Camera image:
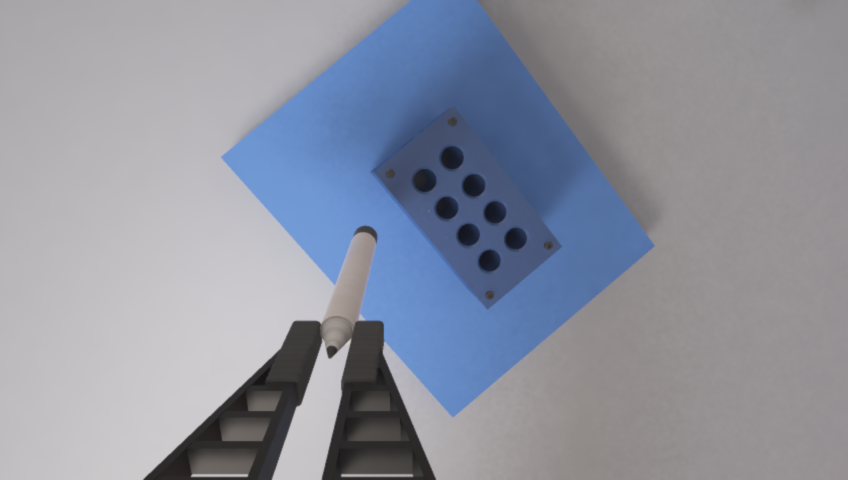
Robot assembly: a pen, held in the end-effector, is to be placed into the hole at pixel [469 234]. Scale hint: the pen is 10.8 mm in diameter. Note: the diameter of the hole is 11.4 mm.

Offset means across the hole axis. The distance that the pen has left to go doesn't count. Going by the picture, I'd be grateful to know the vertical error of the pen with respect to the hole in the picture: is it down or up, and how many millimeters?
Up, 2.4 mm
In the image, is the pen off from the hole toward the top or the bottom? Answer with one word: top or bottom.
top
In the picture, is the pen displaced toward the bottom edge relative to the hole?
No
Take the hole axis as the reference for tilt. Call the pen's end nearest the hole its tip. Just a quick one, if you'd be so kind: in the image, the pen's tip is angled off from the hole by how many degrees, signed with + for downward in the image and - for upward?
-13°
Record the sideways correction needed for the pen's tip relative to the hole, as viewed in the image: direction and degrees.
Left, 8°
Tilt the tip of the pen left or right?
Left
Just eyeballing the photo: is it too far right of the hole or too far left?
It's too far left.
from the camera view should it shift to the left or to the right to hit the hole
to the right
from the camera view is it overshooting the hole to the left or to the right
to the left
